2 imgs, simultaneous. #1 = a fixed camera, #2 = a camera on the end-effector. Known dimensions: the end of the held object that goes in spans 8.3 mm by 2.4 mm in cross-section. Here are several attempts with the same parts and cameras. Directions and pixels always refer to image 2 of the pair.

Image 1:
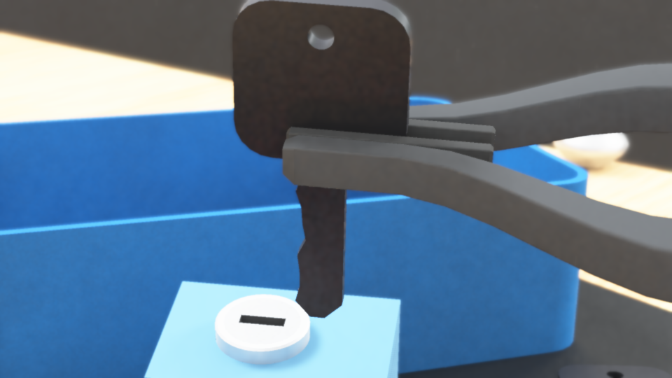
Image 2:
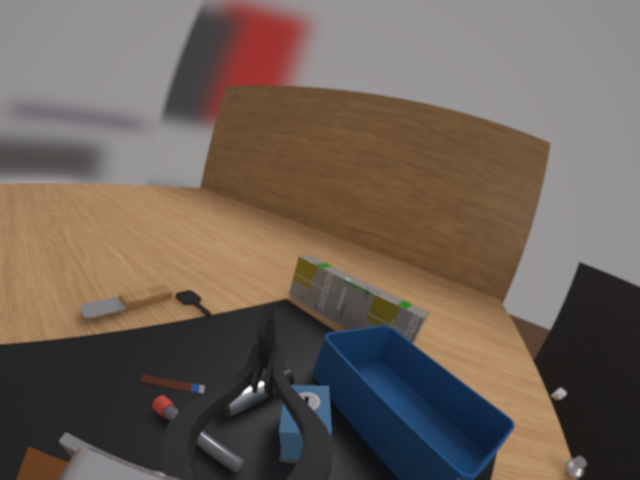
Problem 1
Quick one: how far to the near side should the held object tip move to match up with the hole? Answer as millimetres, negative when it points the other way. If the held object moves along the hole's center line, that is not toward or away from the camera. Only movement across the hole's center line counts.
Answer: -11

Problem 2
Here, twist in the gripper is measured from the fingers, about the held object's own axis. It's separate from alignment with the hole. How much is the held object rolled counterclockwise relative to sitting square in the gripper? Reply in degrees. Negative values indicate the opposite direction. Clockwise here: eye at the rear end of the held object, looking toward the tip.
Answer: 0

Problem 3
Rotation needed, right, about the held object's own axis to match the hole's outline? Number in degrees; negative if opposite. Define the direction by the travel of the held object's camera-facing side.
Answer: 0

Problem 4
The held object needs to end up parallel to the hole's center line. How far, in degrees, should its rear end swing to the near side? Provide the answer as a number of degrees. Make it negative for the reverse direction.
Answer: -1

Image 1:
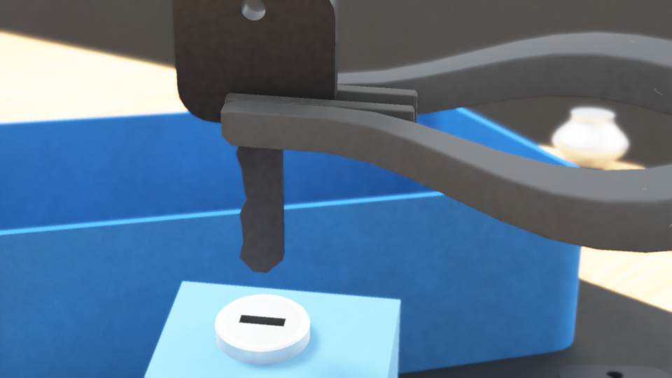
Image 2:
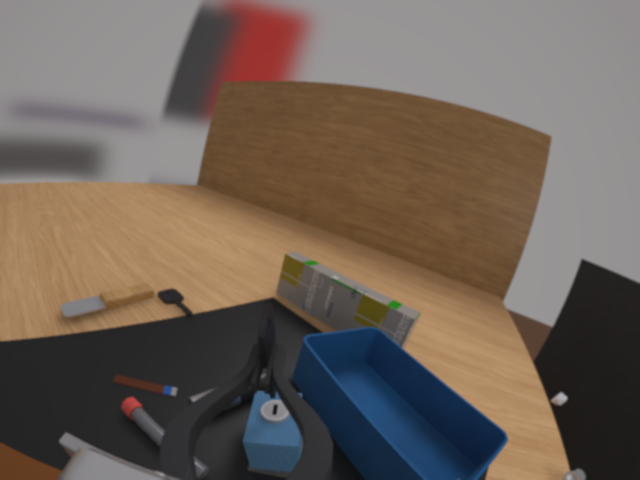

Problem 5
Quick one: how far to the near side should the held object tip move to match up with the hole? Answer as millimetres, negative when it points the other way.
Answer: 0

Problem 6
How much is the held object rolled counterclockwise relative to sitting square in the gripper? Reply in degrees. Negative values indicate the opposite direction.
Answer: 0

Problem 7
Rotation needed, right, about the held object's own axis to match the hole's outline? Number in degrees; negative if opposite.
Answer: 0

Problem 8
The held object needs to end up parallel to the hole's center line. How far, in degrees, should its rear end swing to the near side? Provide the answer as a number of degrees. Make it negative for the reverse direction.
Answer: 0

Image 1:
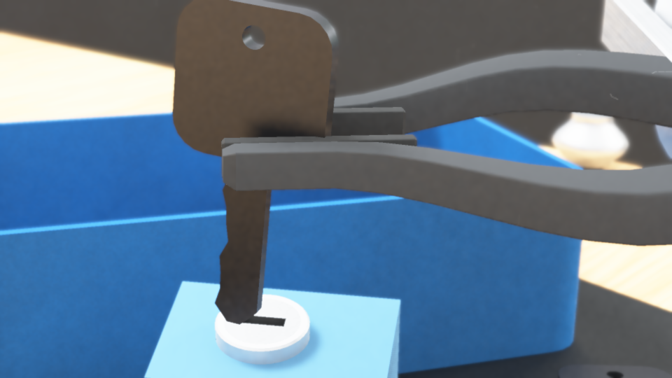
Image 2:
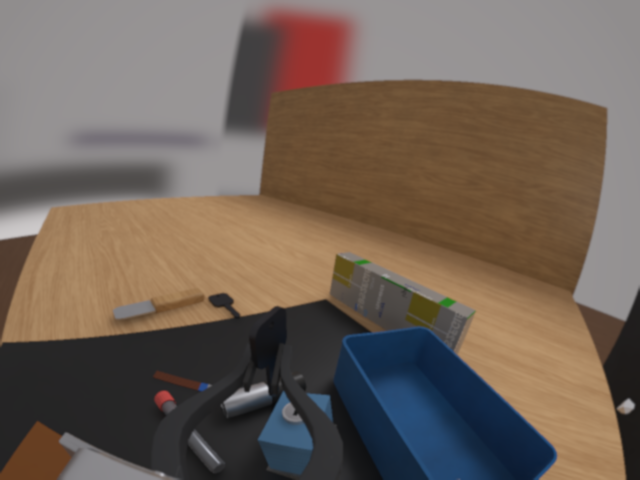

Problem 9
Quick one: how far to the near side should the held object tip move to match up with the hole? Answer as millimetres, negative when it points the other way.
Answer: 8

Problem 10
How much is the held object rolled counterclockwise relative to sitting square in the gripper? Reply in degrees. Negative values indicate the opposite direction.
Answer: -25

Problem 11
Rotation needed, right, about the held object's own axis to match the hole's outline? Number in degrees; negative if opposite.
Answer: 11

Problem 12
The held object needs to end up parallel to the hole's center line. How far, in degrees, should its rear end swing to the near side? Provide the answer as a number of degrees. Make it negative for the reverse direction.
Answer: -8
